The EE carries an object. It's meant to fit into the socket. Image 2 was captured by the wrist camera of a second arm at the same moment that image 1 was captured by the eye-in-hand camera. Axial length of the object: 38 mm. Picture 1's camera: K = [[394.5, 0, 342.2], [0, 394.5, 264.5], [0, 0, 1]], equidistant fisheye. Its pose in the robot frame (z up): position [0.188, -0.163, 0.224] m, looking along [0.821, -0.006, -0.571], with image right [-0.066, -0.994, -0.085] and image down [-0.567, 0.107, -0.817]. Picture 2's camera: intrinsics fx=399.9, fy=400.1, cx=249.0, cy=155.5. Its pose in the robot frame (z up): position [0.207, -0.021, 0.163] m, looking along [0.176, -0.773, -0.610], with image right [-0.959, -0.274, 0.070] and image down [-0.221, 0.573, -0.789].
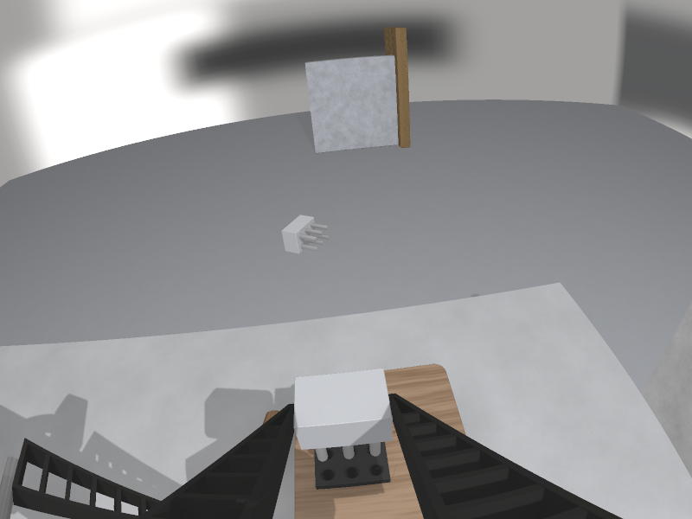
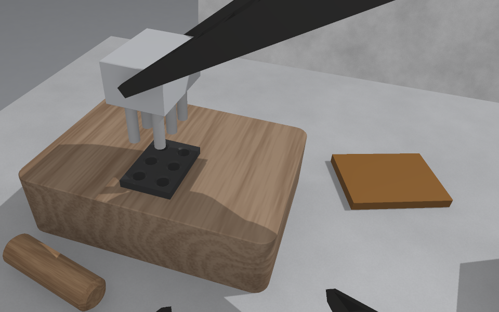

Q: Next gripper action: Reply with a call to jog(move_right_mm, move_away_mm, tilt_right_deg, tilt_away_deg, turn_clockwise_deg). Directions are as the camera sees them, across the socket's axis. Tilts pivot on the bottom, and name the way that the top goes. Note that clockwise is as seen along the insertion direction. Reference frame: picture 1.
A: jog(0.0, 0.1, 0, 0, 0)
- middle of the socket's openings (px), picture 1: (351, 461)
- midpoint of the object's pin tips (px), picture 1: (348, 443)
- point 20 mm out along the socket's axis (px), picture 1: (348, 443)
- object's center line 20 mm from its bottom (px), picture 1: (344, 421)
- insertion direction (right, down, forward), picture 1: [0.08, 0.82, 0.57]
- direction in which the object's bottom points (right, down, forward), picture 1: [0.08, 0.82, 0.57]
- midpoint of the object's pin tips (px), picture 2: (159, 128)
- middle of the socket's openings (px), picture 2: (162, 162)
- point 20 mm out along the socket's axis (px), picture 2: (159, 128)
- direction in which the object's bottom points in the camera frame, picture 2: [-0.07, 0.79, 0.61]
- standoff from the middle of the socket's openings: 19.9 mm
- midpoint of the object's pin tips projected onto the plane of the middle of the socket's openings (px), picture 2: (162, 162)
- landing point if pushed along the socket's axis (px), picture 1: (351, 462)
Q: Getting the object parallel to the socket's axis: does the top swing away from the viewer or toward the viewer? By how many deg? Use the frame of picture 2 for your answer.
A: 0°
